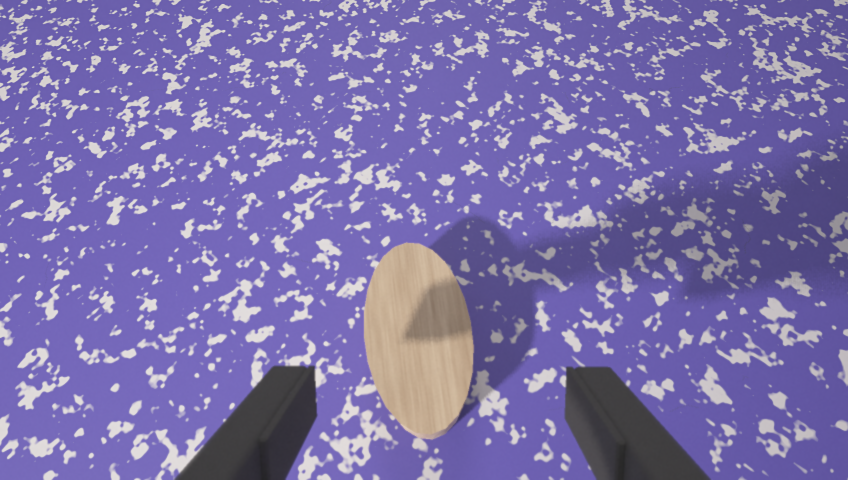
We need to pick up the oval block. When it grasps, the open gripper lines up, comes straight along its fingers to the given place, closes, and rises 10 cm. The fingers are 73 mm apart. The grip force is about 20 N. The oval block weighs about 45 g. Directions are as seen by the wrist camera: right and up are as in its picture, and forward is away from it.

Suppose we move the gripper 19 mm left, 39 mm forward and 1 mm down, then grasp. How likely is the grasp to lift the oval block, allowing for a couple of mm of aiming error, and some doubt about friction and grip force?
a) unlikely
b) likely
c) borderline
c
